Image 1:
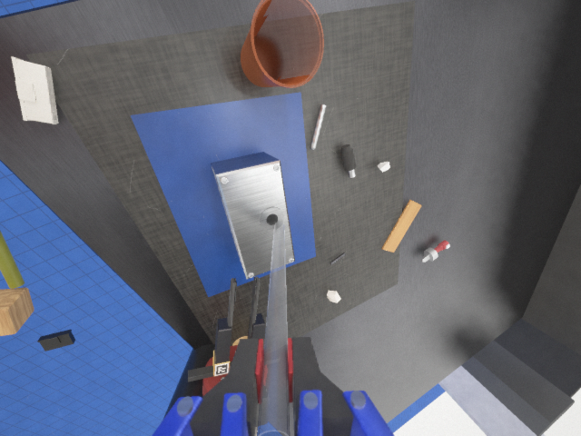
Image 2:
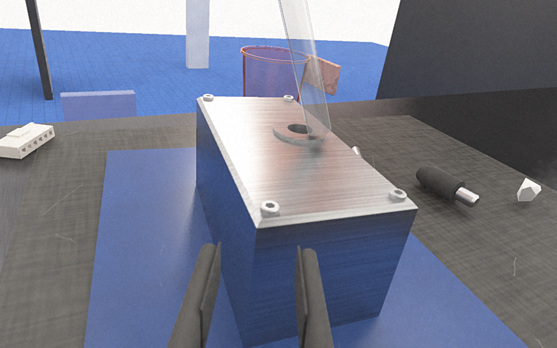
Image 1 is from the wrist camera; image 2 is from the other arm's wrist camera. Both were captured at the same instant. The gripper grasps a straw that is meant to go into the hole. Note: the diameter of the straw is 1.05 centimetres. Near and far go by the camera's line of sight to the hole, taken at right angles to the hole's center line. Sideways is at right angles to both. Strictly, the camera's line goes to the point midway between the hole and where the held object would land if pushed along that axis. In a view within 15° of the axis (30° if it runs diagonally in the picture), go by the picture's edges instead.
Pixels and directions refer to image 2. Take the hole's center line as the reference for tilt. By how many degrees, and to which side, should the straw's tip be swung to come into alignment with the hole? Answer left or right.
20 degrees, left

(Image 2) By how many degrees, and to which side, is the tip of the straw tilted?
20° to the right

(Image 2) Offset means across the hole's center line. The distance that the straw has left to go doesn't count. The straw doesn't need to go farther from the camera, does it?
Yes, it does.

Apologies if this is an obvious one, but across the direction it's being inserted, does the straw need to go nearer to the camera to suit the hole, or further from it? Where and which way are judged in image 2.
further
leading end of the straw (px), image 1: (279, 226)
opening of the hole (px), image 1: (272, 219)
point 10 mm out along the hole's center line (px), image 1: (275, 223)
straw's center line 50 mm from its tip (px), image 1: (278, 252)
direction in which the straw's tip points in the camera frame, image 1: [-0.03, -0.38, 0.93]
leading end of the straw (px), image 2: (319, 130)
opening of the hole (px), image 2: (300, 128)
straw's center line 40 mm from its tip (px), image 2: (300, 38)
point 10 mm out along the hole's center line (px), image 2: (303, 107)
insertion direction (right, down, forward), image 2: [-0.12, 0.87, 0.48]
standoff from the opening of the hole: 2.5 mm
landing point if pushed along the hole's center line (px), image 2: (318, 135)
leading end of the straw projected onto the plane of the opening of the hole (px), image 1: (278, 225)
